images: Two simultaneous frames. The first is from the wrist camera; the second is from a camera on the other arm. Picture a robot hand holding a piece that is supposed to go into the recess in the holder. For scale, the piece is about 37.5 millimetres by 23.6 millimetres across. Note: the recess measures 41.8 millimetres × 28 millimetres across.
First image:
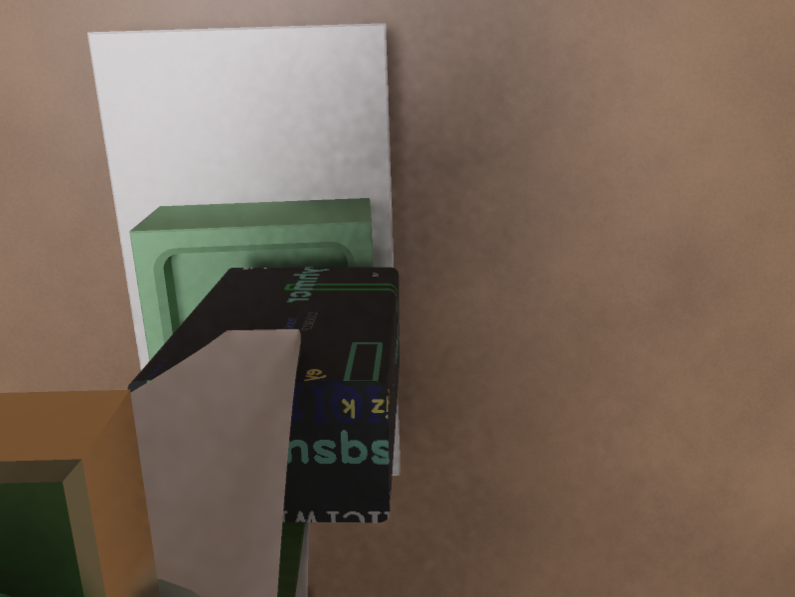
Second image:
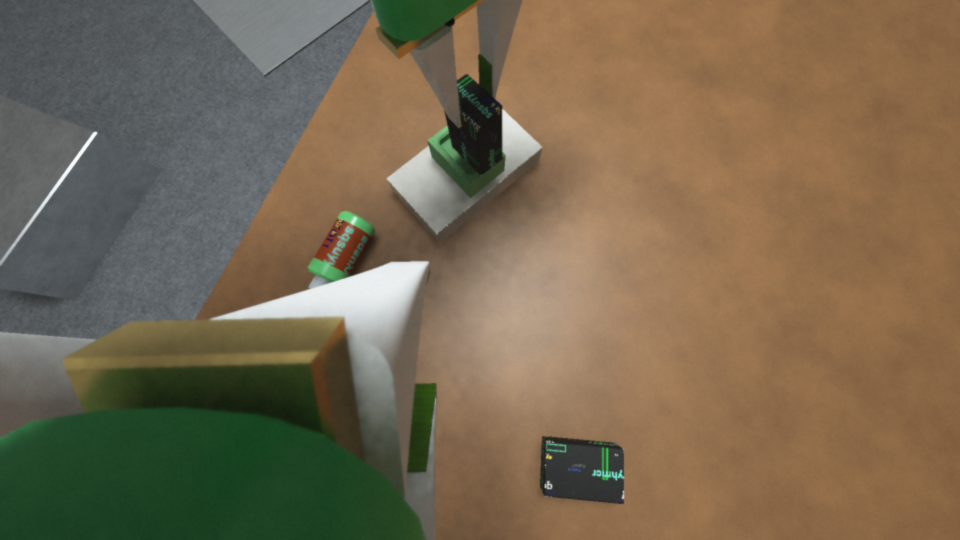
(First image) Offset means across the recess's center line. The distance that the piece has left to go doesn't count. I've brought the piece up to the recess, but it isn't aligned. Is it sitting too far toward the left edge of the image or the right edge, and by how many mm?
The right edge, 12.4 mm
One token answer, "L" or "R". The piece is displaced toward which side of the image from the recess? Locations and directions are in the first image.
R
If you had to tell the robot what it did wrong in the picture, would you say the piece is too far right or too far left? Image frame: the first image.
I'd say it's too far right.
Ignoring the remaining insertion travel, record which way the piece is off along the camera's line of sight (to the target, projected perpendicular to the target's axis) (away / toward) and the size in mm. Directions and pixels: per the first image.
Toward, 4.6 mm
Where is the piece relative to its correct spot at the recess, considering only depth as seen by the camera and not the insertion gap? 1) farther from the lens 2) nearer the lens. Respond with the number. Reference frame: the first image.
2
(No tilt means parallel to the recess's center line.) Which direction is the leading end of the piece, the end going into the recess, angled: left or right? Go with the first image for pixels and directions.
right
